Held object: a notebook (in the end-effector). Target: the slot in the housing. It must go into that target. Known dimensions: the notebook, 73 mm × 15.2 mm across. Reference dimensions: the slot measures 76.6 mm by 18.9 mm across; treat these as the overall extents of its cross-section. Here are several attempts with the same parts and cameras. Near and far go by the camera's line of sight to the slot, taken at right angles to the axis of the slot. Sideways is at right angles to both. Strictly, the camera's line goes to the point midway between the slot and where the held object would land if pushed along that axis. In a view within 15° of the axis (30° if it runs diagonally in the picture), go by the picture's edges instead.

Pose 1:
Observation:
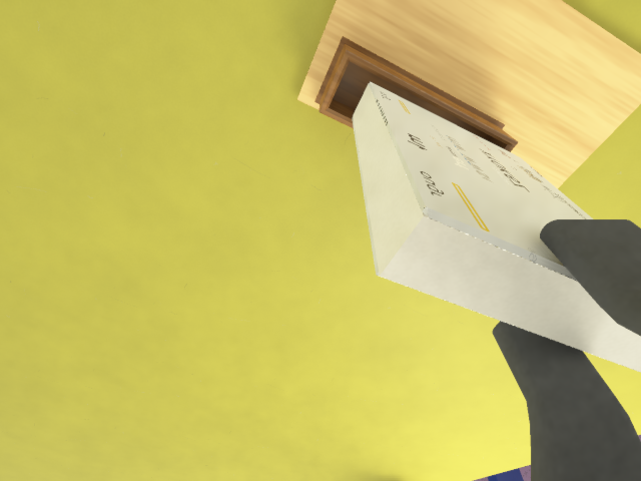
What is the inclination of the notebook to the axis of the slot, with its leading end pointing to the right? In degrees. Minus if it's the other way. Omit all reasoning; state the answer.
0

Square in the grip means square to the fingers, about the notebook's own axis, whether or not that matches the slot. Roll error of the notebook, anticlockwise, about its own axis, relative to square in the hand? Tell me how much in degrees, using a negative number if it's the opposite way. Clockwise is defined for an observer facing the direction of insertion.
-24

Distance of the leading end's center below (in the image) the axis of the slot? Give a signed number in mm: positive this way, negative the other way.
4

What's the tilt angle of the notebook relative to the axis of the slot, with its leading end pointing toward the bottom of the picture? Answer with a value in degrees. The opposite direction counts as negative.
0

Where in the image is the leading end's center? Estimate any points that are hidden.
(437, 137)

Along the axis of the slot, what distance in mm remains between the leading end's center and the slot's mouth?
1 mm

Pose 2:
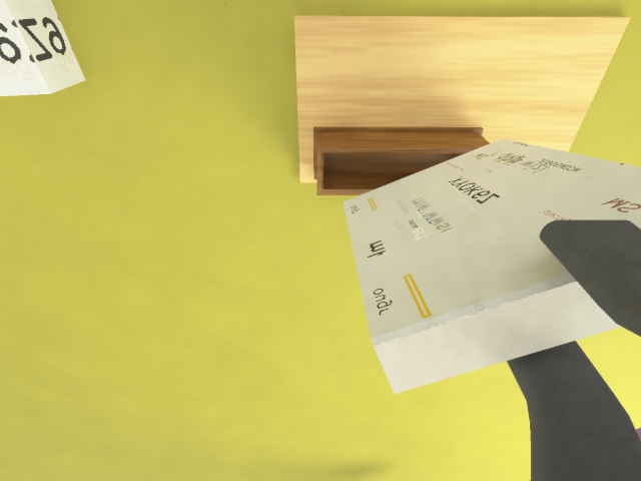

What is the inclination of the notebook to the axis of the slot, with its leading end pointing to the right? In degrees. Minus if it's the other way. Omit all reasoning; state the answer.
-7

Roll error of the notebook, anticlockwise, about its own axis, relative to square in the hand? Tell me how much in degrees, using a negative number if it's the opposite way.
23

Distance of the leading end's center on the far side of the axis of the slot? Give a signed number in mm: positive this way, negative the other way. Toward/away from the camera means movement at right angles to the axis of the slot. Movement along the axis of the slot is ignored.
4

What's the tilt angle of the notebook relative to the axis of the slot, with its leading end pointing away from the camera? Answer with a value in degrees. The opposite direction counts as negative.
12

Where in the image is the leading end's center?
(423, 186)

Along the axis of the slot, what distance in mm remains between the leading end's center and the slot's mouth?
13 mm

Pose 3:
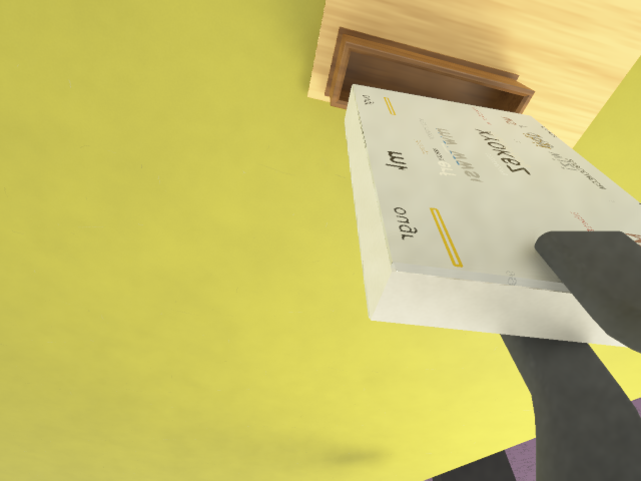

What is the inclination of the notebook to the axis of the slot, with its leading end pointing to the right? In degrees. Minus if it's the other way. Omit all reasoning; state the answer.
0

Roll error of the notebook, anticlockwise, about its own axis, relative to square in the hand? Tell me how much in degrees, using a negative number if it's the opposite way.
-9

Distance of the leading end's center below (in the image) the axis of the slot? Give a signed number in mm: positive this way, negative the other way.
4

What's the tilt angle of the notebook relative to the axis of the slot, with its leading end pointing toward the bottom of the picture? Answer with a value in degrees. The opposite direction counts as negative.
-2

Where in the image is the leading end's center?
(435, 118)

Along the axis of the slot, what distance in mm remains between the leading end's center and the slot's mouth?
11 mm

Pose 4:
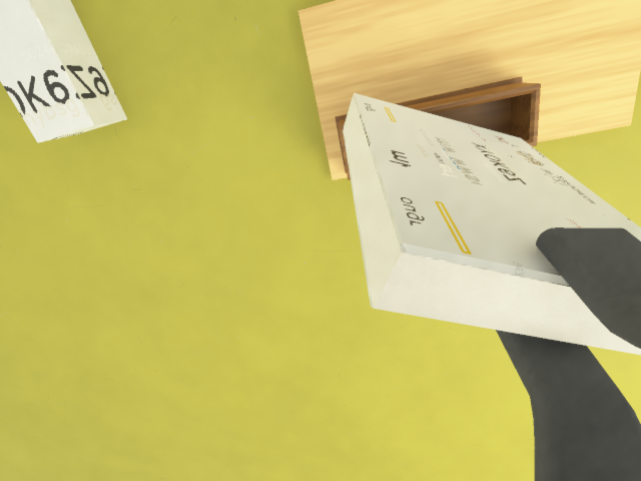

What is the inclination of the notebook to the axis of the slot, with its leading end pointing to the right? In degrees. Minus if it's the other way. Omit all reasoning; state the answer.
-5

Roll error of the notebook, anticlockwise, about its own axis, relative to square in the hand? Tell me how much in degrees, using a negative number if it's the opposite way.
-14

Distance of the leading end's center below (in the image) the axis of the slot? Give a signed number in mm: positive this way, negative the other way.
-2

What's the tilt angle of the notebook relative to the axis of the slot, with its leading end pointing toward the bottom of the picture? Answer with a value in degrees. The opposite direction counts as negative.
-11

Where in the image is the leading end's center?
(431, 133)

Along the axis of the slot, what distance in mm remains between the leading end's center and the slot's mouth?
6 mm

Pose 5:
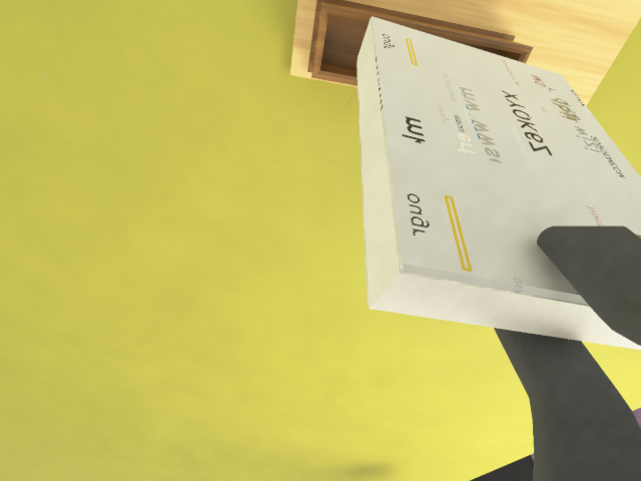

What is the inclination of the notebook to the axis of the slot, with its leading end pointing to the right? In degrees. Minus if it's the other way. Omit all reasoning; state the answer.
2

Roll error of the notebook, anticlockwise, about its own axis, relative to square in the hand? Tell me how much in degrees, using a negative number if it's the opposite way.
-14

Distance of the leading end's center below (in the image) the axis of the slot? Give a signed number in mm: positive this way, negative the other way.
-1

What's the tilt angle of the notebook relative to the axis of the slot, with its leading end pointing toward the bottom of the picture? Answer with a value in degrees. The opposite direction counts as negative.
-16

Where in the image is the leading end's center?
(458, 66)

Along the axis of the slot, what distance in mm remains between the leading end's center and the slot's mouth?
12 mm

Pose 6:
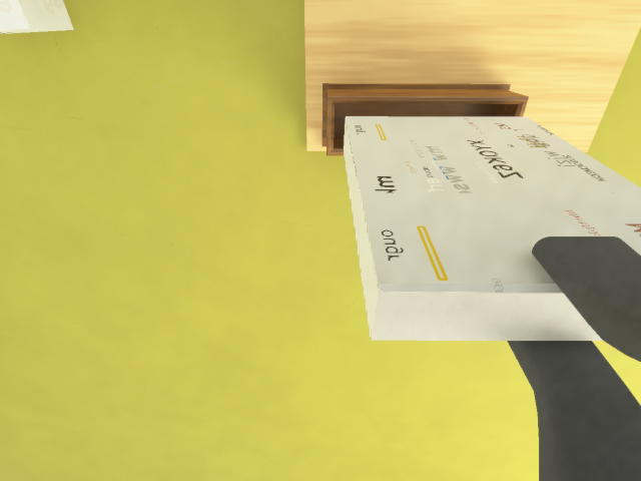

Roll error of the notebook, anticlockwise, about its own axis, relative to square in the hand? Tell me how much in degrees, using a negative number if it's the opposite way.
0

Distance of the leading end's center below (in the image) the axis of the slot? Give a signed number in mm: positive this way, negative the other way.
2

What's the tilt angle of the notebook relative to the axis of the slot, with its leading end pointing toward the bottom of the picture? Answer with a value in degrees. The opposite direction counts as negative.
-5

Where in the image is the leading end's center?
(431, 134)

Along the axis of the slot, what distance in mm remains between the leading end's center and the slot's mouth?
4 mm

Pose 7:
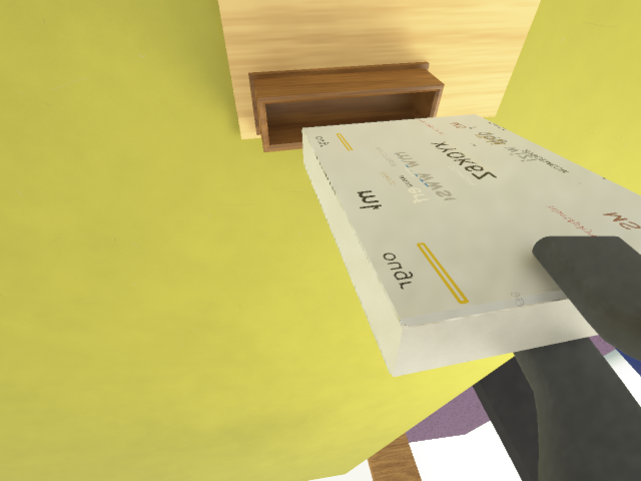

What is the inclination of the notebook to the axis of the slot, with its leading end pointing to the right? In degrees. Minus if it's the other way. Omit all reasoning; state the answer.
-5

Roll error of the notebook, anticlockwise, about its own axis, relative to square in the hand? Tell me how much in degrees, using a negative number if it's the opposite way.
1

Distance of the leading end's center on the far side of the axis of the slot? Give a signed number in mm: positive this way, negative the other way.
6

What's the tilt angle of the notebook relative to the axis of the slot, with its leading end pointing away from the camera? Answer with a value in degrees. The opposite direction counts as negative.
7

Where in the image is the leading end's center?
(389, 138)

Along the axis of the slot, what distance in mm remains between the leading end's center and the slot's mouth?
19 mm

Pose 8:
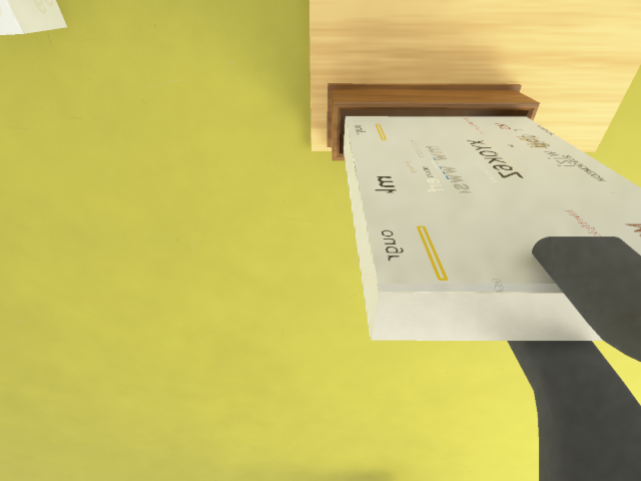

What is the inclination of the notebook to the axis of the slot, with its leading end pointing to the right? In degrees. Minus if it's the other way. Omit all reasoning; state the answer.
0

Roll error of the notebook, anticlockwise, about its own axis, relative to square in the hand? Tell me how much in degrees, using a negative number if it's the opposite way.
0

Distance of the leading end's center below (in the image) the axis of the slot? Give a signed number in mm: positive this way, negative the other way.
0

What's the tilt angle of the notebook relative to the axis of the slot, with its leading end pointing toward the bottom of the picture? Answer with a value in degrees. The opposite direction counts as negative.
0

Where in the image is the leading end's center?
(431, 134)

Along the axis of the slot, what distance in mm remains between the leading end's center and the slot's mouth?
1 mm
